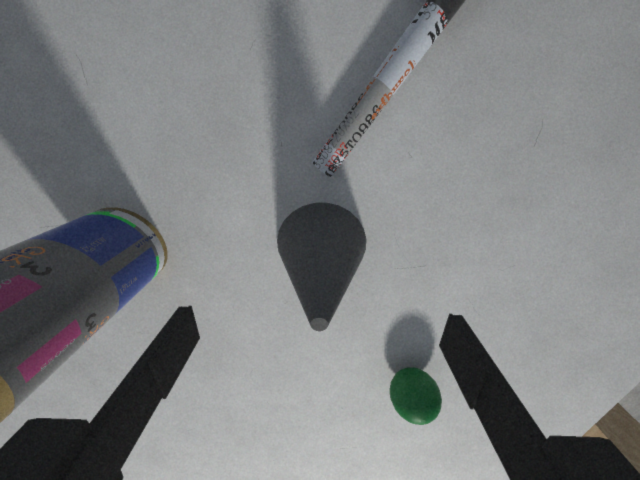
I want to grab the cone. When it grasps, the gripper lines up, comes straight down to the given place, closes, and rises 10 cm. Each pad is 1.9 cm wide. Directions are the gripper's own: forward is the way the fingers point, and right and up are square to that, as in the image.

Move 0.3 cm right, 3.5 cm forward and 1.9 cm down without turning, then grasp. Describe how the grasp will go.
It's held firmly, and lifts cleanly.

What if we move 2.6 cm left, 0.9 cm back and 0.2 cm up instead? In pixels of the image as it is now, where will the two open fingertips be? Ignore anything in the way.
(121, 332) and (388, 340)

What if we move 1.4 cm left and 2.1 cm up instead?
(151, 281) and (421, 289)
